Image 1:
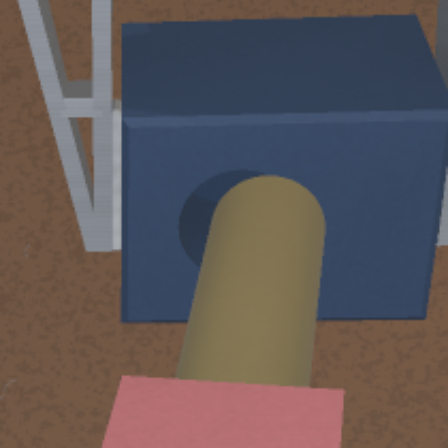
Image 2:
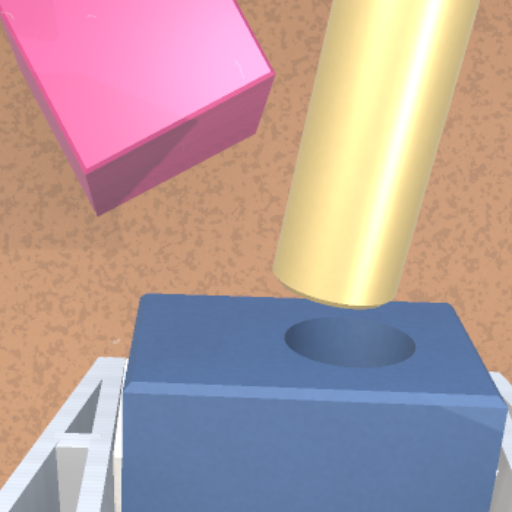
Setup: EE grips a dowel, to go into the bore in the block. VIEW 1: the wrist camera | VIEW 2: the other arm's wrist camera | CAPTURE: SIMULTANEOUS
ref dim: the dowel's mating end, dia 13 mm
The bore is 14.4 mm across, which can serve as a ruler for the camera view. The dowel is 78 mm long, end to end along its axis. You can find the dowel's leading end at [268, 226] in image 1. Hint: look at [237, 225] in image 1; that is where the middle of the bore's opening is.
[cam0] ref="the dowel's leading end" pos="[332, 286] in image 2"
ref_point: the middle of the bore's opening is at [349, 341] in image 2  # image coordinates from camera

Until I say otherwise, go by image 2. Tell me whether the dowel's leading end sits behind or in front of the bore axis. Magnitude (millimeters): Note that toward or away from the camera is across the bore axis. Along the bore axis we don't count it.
4.0 mm in front
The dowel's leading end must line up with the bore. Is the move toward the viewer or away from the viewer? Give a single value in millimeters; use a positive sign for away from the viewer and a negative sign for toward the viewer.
+4.0
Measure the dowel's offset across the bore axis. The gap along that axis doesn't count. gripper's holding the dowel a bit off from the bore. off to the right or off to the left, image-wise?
to the left
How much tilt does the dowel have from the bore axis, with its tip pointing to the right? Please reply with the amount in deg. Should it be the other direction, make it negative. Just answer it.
-8
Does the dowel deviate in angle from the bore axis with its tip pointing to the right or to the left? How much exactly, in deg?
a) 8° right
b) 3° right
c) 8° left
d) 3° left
c
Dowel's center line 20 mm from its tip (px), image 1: [254, 308]
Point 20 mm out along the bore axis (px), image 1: [247, 306]
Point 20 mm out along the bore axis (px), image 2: [368, 161]
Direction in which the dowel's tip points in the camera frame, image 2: [-0.14, 0.88, 0.46]
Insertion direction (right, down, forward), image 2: [0.00, 0.90, 0.44]
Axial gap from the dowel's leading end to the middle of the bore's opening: 7.6 mm
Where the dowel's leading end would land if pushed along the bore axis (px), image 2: [325, 353]
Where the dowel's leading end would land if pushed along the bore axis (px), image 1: [263, 197]
